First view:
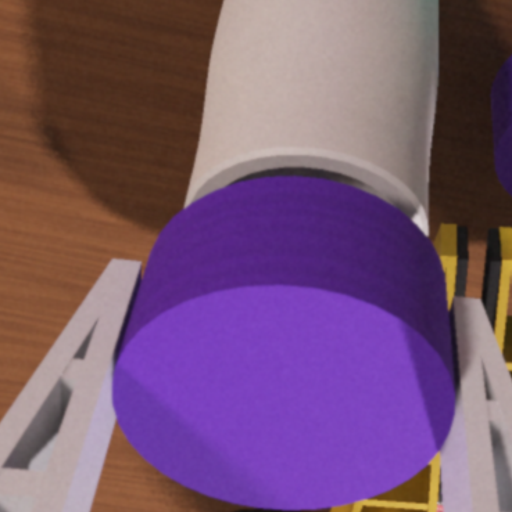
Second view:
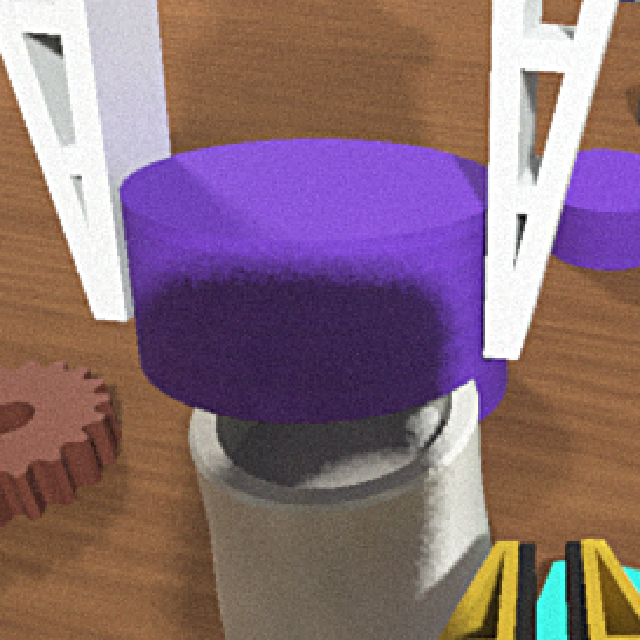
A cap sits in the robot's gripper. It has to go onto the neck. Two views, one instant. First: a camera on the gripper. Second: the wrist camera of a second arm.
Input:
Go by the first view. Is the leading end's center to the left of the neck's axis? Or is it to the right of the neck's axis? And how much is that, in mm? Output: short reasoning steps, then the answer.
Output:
Leading end at [297, 292], neck at [305, 232]
Gap along the axis ≈ 10.9 mm
Pushed straight on, it lands at [304, 232]
Its miss has a component of 1.3 px to the left
Scale that way ≈ 6.53 px/mm
Offset = 1.3 / 6.53 = 0.2 mm
Answer: 0.2 mm left

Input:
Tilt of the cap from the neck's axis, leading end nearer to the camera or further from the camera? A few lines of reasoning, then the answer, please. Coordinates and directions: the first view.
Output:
Leading end at [297, 292]
20 mm back along its center line: [284, 405]
If it were straight, that would be at [281, 423]
The difference has a component of 14.7 px nearer to the camera
At about 3.58 px/mm, that's 14.7 / 3.58 = 4.1 mm
Its back end leans asin(4.1 / 20) = 12° that way, so its leading end points further from the camera
Answer: Further
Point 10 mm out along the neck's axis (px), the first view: [299, 287]
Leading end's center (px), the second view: [326, 338]
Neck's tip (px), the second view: [336, 404]
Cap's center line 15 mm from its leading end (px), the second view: [321, 225]
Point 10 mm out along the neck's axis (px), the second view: [328, 343]
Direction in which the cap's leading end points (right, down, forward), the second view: [-0.06, 0.93, 0.37]
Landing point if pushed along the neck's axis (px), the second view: [335, 404]

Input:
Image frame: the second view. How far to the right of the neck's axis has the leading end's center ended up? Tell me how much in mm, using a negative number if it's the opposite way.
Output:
-0.2
